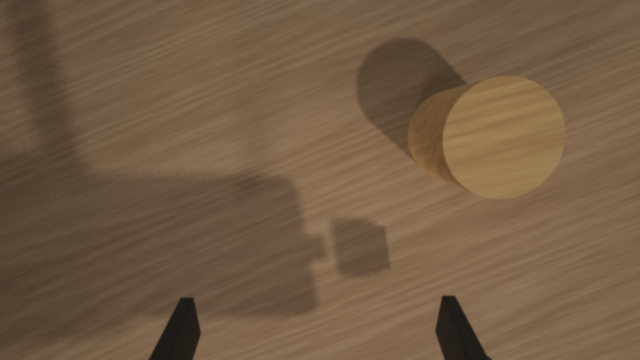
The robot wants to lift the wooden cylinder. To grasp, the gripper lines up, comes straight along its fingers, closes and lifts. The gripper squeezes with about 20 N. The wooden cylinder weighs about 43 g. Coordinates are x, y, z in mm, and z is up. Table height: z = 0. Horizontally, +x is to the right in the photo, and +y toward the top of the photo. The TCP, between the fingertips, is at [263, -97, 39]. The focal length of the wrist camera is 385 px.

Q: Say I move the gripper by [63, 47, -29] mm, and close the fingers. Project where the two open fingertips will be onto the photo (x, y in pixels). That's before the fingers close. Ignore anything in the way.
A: [350, 187] and [560, 186]

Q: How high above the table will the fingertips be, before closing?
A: 11 mm

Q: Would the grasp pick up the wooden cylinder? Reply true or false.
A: false
